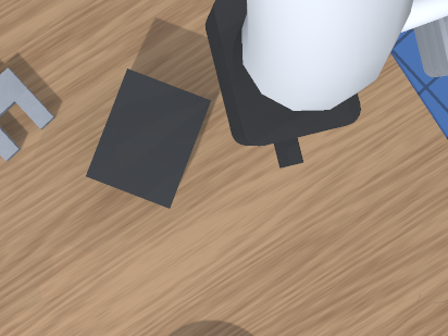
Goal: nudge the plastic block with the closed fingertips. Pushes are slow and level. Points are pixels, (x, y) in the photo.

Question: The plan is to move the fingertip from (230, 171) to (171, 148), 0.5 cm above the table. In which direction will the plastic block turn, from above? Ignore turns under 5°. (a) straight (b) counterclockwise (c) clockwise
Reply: a
